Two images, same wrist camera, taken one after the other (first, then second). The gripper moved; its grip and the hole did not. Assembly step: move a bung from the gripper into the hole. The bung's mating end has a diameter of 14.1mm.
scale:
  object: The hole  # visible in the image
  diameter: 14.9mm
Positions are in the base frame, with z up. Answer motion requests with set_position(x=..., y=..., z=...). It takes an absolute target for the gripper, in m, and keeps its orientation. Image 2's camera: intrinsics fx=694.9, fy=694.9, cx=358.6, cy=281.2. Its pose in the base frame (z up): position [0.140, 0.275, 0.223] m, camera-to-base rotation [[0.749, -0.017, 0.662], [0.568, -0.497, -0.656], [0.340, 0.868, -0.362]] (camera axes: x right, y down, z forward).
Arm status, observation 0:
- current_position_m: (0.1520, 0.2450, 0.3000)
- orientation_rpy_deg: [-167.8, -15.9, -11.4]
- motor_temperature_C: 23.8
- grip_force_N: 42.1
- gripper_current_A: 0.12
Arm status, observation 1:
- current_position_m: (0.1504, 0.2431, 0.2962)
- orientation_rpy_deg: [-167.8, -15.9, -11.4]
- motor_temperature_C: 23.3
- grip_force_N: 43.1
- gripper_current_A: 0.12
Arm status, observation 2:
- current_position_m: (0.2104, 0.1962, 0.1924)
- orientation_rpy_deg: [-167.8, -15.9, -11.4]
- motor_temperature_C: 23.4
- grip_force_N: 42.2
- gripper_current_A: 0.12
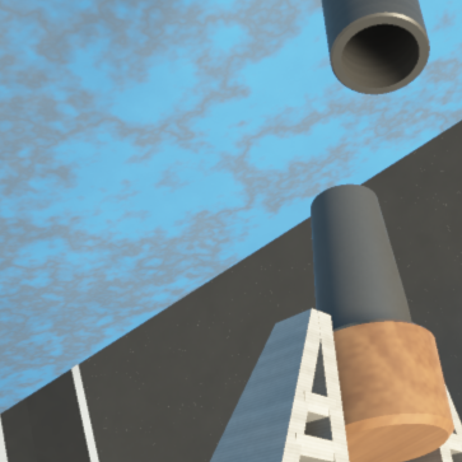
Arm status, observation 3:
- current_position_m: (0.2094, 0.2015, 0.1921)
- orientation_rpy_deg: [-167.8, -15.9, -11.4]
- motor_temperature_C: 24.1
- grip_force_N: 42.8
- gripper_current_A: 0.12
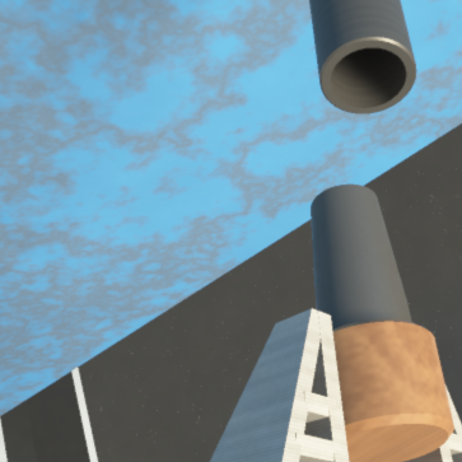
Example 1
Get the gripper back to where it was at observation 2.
set_position(x=0.2104, y=0.1962, z=0.1924)
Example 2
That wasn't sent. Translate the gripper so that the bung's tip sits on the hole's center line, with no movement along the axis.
set_position(x=0.2160, y=0.2056, z=0.1940)
